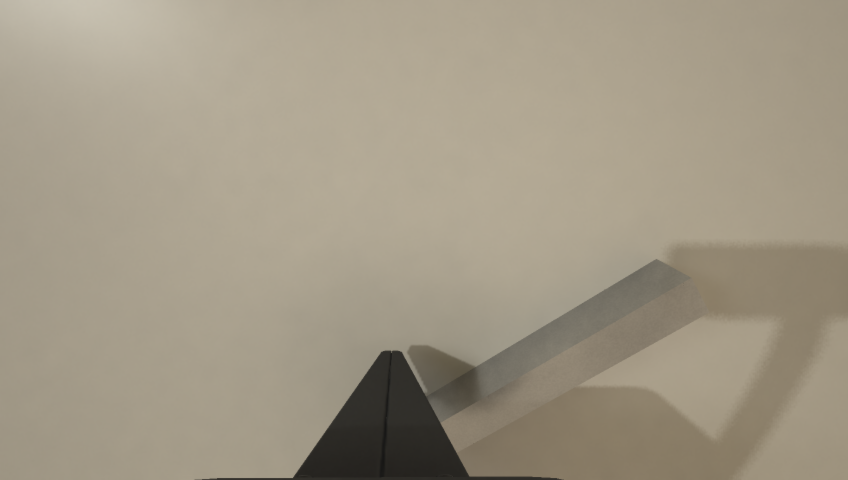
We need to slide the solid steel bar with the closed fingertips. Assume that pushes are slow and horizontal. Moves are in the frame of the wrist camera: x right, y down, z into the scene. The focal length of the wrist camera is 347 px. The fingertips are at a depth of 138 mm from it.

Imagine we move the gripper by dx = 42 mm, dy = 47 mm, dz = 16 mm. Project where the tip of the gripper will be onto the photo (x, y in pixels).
(489, 449)

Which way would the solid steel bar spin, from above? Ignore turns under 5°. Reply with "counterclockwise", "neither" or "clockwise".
counterclockwise
